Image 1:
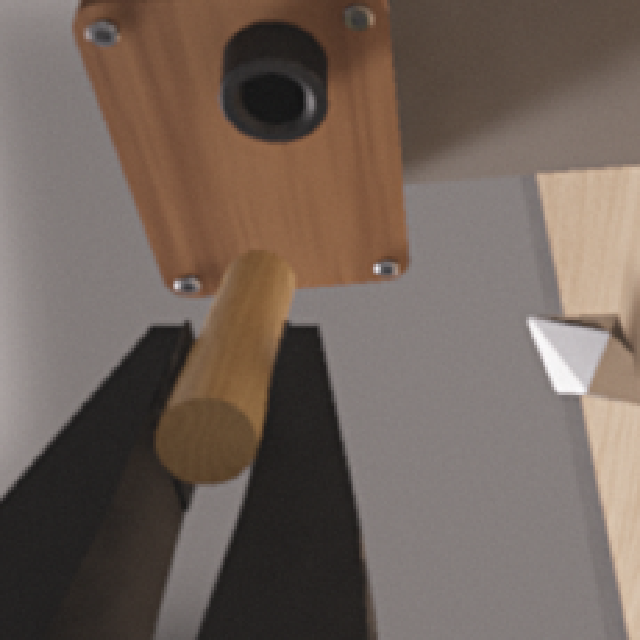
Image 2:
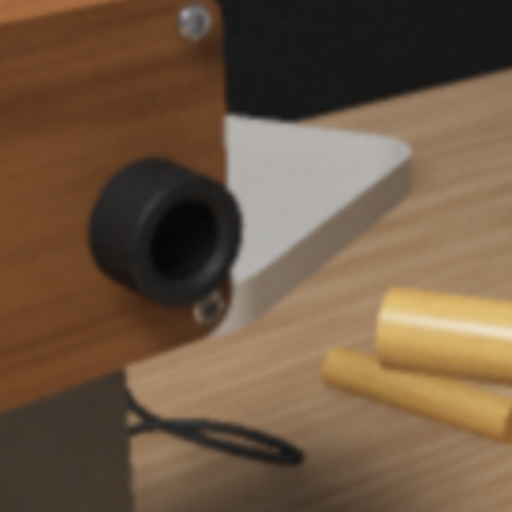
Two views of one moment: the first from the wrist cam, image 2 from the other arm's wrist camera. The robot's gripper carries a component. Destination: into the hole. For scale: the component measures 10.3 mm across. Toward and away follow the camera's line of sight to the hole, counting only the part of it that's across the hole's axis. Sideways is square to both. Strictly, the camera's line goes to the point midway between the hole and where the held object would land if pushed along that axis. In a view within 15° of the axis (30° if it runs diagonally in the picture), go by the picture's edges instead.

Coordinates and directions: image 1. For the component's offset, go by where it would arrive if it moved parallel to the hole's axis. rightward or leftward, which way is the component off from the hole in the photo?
leftward
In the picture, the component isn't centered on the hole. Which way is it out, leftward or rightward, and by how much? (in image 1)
Leftward, 1 mm
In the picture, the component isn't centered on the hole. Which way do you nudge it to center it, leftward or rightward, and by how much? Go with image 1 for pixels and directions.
Rightward, 1 mm
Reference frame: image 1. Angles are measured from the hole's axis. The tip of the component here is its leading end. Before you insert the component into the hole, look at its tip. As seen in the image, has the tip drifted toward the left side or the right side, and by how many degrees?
The right side, 5 degrees
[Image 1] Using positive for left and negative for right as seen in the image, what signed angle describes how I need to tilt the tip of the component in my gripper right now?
5°
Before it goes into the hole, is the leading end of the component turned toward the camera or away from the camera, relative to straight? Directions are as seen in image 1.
away
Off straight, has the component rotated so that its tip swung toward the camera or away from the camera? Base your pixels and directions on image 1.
Away from the camera
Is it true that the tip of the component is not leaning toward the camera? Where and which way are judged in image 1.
Yes
